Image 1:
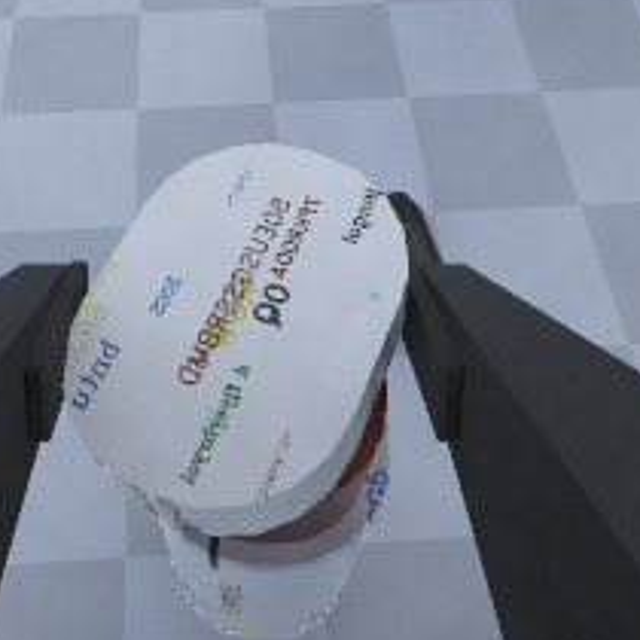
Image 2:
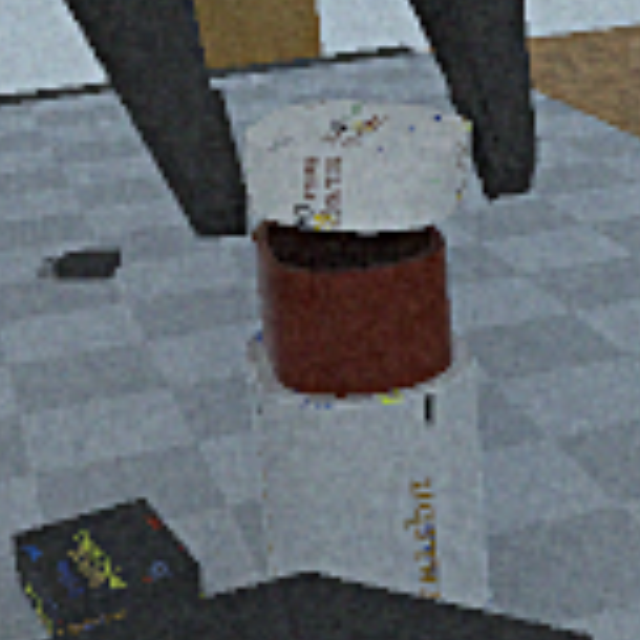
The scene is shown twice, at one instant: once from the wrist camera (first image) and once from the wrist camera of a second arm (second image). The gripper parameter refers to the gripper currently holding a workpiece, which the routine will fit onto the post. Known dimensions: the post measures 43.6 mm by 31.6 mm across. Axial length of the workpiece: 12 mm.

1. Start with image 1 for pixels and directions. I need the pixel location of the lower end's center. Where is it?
[249, 342]

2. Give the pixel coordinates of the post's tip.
[272, 342]

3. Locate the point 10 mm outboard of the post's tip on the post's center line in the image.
[274, 310]

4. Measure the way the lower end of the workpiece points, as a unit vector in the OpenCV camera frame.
[0.11, 0.62, 0.77]

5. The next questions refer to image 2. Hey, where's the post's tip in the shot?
[347, 235]

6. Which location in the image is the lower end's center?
[359, 195]

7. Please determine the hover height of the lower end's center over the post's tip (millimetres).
6.2

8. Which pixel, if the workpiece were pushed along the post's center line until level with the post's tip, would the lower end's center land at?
[362, 228]

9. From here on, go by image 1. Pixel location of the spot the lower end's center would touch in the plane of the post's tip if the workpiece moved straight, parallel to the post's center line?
[248, 361]

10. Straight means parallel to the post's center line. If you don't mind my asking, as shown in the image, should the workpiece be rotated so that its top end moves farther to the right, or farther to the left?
Its top end should move 7° farther to the right.

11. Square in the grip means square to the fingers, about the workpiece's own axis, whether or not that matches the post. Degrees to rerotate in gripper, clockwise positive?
-26°

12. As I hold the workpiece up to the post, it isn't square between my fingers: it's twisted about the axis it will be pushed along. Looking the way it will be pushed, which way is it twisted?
Clockwise

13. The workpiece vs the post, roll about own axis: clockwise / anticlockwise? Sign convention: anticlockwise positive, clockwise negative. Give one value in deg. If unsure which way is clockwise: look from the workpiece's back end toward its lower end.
-24

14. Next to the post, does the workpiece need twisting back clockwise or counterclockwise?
counterclockwise

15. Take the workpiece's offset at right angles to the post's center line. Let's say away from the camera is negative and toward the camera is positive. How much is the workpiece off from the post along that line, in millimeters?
+3.0 mm

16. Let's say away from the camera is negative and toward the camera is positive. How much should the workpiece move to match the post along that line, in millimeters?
-3.0 mm

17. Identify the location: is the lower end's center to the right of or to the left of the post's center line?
left

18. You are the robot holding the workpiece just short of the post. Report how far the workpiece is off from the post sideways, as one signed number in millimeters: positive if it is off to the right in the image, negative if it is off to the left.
-3.2 mm
